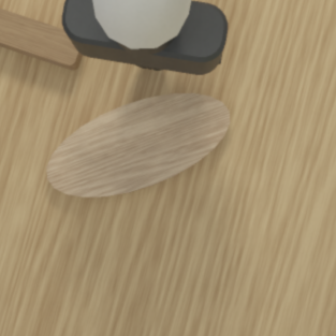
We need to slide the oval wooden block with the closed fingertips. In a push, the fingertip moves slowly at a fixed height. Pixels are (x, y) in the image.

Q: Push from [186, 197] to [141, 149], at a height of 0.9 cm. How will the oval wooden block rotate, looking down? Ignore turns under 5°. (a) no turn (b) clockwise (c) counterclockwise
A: a
